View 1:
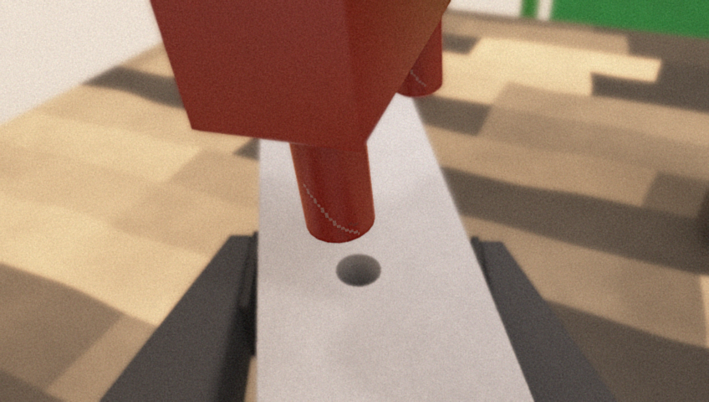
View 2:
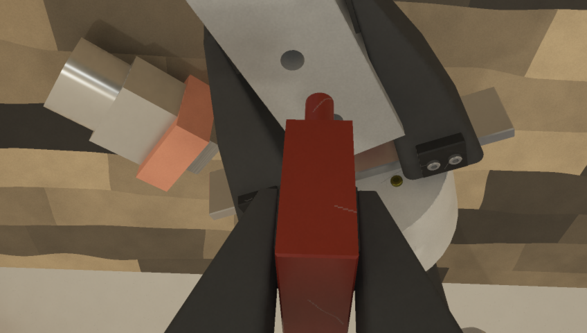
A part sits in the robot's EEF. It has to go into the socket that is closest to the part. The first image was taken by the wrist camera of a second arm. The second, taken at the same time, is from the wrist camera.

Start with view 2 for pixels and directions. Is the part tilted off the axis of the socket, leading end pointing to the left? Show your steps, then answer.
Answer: Leading end at (318, 141)
30 mm back along its center line: (316, 237)
If it were straight, that would be at (327, 234)
The difference has a component of 11.0 px to the left
At about 4.47 px/mm, that's 11.0 / 4.47 = 2.5 mm
Its tail end leans asin(2.5 / 30) = 5° that way, so its leading end points to the right
Answer: No
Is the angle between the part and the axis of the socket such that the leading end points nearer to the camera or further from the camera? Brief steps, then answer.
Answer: If it were straight, the part would be seen about 44° from end-on
It's seen about 46° from end-on
Its tail end leans 46 - 44 = 2° further from the camera, so its leading end points nearer to the camera
Answer: Nearer
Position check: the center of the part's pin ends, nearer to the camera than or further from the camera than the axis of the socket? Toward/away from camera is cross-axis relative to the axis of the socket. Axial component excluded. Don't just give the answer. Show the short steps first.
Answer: View 2: leading end at (318, 141), socket at (313, 93)
View 1: leading end at (384, 145), socket at (370, 341)
Let g be the gap along the axis, d the offset away from view 2's camera, and s the offset to the right in view 2
s ≈ 0.1 mm
In view 2 it looks 12.9 mm out along the axis: 0.61 g + 0.79 d = 12.9
In view 1 it looks 22.1 mm out along the axis: 0.61 g - 0.76 d - 0.2 s = 22.1
Solving: g = 28.9 mm, d = -5.9 mm
Answer: Nearer
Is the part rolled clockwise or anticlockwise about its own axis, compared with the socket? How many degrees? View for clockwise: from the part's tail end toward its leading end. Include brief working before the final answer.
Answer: Across its leading end, its midline runs from (306, 141) to (331, 142)
Matched to the socket, that would run from (307, 145) to (330, 138)
So it's rolled about 27° clockwise
Answer: Clockwise, 27 degrees
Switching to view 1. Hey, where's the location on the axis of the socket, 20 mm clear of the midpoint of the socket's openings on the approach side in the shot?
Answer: (370, 233)
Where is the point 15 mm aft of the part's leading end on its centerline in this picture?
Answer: (373, 22)
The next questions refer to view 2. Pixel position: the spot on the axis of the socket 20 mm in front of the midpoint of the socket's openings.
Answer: (317, 136)
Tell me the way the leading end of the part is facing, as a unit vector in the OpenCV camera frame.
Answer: [0.05, -0.74, 0.67]
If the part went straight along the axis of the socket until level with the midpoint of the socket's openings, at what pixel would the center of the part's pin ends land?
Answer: (312, 77)
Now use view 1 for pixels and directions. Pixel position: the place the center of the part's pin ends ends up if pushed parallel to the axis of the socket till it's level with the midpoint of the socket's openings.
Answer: (382, 309)
